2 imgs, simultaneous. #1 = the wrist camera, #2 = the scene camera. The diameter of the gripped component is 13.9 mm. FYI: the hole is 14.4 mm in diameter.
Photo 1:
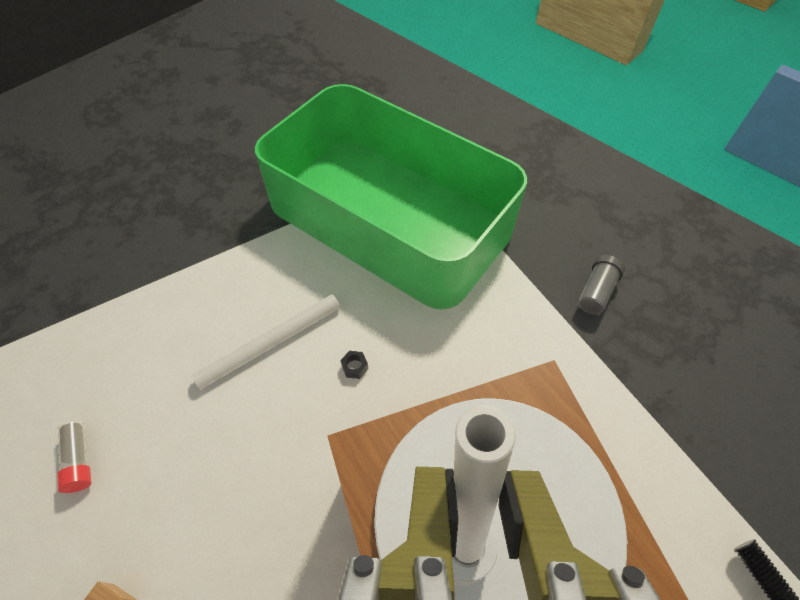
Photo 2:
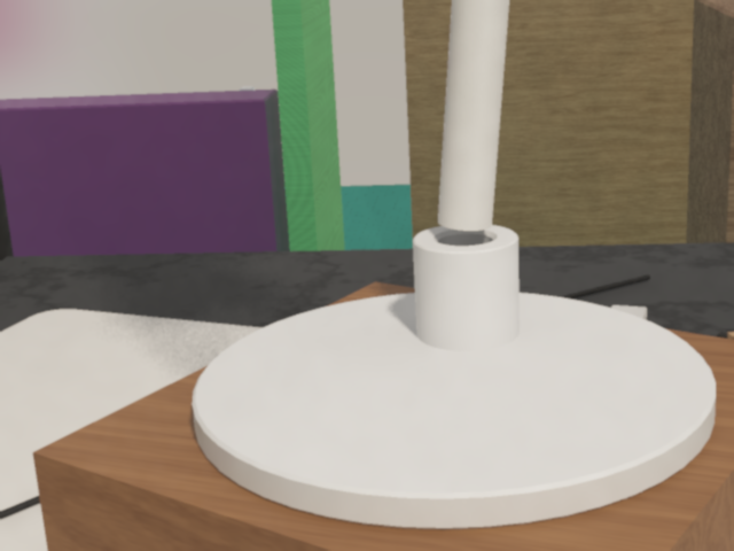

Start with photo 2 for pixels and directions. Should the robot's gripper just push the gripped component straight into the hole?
No. Tilt the gripped component's top 5° left, pivoting on its leading end. Then guide it straight in.
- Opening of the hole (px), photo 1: (466,546)
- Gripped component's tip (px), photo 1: (467,545)
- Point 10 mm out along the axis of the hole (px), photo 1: (469,542)
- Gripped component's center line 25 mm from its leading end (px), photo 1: (469,532)
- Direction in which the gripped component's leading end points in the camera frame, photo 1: [0.06, 0.58, 0.81]
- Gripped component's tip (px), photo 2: (464,223)
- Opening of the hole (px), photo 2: (465,237)
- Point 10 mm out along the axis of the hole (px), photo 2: (464,199)
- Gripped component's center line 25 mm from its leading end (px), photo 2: (471,127)
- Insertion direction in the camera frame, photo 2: [0.05, 0.95, 0.30]
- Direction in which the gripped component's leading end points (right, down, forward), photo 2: [-0.04, 0.95, 0.30]
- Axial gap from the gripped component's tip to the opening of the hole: 0.36 cm
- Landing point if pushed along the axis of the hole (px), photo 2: (465,237)
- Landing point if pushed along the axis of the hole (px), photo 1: (466,546)
